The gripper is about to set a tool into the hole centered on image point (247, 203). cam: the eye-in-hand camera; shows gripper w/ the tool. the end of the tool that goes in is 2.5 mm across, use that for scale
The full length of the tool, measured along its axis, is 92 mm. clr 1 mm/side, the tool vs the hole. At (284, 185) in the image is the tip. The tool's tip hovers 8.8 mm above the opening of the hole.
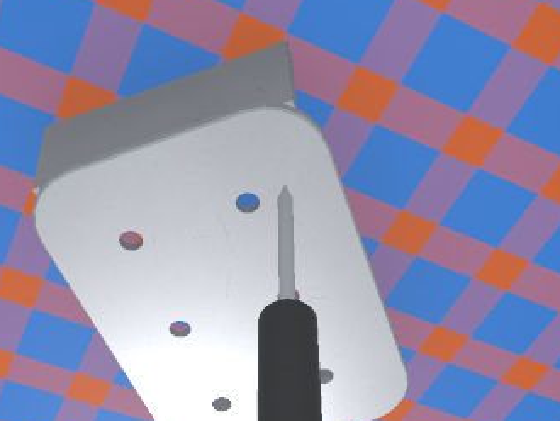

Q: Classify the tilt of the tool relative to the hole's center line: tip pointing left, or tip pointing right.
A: Right

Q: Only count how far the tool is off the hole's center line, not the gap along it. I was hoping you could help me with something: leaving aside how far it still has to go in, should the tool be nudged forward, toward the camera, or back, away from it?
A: back

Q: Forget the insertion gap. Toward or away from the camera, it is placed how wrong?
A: Too much toward the camera

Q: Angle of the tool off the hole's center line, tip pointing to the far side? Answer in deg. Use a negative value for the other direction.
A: 0
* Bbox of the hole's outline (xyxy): [235, 192, 259, 213]
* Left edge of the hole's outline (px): (235, 203)
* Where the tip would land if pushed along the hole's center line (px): (282, 157)
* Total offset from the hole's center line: 11.2 mm
